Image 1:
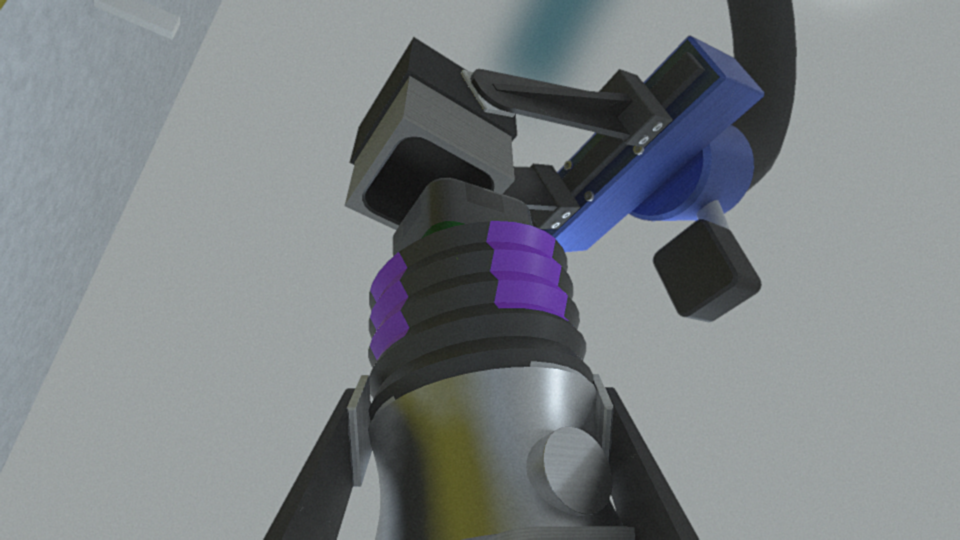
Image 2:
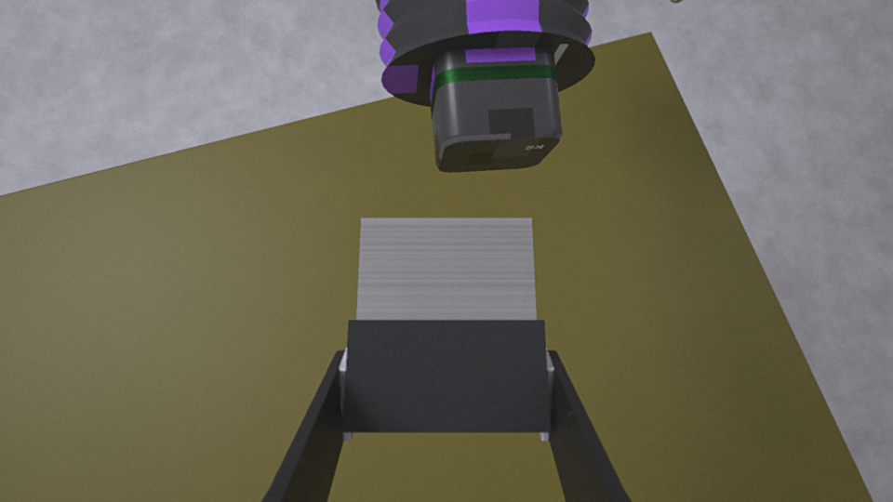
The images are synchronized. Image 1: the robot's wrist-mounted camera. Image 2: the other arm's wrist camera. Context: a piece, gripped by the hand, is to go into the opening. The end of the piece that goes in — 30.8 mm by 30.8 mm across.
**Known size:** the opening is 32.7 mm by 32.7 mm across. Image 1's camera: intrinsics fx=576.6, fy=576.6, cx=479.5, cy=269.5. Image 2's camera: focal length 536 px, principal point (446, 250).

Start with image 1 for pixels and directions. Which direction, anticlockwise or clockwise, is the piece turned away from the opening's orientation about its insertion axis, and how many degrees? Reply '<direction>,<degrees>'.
anticlockwise,5

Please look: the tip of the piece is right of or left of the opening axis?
right

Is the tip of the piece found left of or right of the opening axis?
right

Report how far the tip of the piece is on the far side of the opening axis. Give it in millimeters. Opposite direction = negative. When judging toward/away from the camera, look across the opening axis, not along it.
-9.5

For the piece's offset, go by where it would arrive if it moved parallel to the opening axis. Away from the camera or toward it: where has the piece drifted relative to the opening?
Toward it

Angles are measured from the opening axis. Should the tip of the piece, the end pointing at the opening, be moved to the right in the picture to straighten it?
Yes

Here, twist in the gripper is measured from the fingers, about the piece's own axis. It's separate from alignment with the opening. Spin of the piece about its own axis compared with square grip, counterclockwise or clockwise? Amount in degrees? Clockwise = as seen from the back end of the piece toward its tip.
30° clockwise

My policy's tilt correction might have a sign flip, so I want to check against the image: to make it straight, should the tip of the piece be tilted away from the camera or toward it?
The tip should be tilted away from the camera.

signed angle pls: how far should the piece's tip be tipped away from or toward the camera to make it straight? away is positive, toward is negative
+9°

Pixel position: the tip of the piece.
(459, 221)

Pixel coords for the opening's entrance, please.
(427, 193)

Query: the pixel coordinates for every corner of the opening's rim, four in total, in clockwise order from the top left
(407, 131), (500, 182), (444, 245), (357, 204)

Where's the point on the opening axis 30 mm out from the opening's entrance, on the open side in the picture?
(421, 261)

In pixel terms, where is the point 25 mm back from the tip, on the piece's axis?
(467, 299)

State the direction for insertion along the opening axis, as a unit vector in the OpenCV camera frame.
[0.00, -0.73, 0.69]

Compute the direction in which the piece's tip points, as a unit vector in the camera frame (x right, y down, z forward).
[-0.10, -0.83, 0.55]

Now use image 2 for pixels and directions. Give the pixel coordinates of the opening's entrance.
(446, 242)

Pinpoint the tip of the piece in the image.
(495, 156)

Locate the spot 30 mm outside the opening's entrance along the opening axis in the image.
(446, 139)

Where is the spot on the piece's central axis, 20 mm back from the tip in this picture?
(488, 85)

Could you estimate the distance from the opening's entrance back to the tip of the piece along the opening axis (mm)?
22.9

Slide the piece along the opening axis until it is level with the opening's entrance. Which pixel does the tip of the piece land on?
(497, 238)

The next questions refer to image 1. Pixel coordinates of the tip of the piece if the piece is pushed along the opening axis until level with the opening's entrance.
(461, 171)

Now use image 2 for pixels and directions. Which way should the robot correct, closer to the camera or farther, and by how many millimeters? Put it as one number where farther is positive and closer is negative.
+3.4 mm

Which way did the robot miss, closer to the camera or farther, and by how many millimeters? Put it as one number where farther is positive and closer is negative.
-3.4 mm
